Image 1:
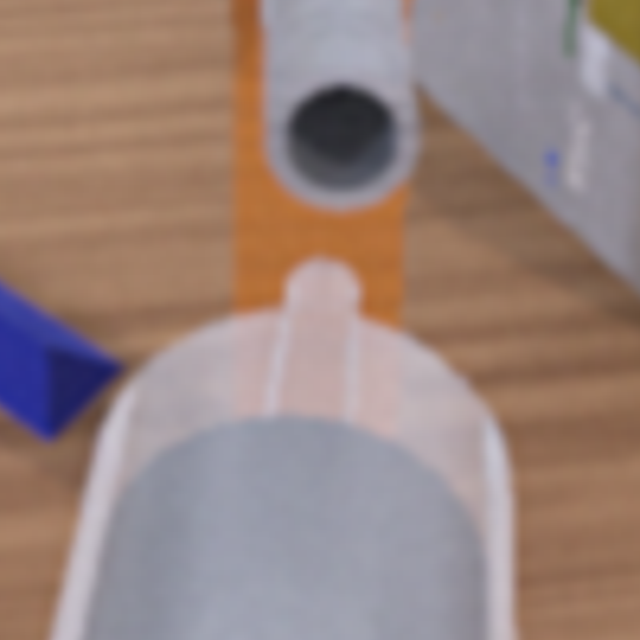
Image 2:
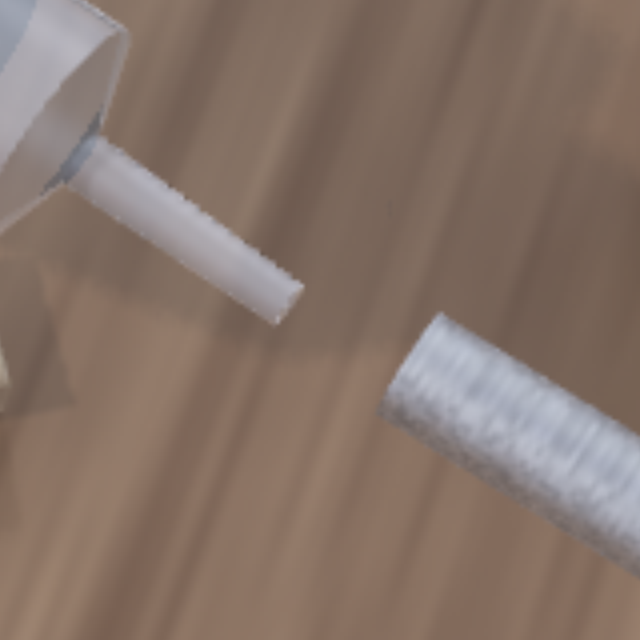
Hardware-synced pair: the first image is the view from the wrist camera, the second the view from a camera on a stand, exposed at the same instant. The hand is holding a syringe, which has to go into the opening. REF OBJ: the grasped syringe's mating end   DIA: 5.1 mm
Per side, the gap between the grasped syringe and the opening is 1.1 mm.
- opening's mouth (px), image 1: [342, 138]
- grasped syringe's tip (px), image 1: [322, 290]
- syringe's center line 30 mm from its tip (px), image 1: [295, 553]
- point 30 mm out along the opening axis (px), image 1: [357, 360]
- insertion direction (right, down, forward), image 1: [0.00, -0.53, 0.85]
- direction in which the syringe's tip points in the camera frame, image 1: [0.07, -0.53, 0.84]
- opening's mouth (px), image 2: [407, 363]
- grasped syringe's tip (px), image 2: [289, 305]
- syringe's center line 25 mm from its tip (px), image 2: [45, 133]
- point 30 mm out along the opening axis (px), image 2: [94, 168]
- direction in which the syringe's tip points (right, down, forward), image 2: [0.78, 0.58, -0.24]
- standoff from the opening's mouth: 11.0 mm
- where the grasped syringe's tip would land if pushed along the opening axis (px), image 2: [403, 376]
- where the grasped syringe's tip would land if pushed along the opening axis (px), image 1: [319, 215]
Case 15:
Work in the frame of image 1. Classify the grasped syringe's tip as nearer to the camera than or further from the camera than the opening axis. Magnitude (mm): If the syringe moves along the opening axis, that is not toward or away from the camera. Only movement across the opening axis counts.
further, 5.1 mm
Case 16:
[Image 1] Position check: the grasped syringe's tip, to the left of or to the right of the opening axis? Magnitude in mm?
left, 1.7 mm
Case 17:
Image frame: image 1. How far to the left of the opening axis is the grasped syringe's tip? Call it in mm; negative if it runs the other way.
1.7
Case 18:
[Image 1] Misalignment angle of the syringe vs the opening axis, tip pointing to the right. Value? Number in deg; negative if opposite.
4
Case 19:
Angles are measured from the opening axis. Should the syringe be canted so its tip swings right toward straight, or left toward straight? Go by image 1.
Left
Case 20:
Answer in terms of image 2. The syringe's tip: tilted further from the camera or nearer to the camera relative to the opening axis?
nearer
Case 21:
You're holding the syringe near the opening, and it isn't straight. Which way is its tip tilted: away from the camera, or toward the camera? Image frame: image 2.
toward
